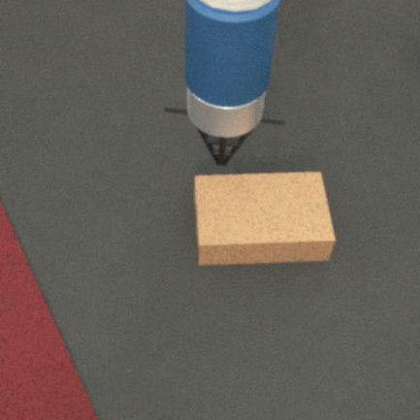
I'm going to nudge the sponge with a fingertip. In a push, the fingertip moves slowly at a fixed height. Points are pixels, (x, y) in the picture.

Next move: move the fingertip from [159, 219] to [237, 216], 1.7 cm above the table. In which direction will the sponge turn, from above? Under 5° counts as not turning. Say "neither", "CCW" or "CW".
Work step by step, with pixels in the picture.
In the picture, it goes mostly right.
The center of mass is at [260, 217].
The push's line passes through the center of mass.
Pushing right, through the center of mass, slides it with almost no turn.
Answer: neither
